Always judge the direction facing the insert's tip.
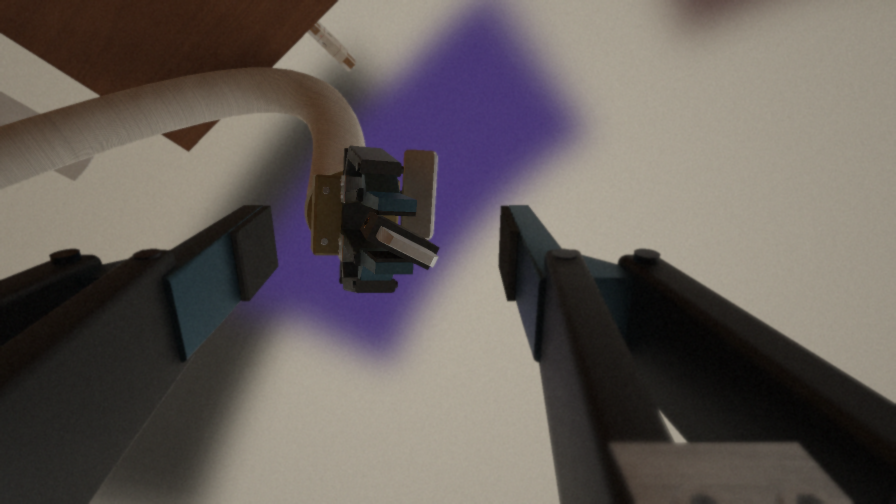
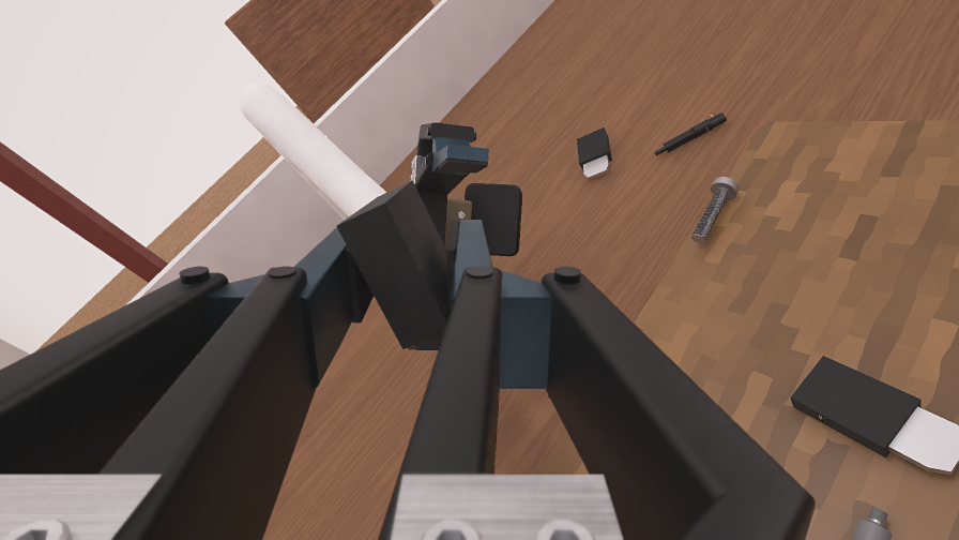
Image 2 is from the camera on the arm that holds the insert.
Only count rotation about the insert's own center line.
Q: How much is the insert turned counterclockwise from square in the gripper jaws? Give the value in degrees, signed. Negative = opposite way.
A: -25

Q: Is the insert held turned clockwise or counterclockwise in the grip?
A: clockwise
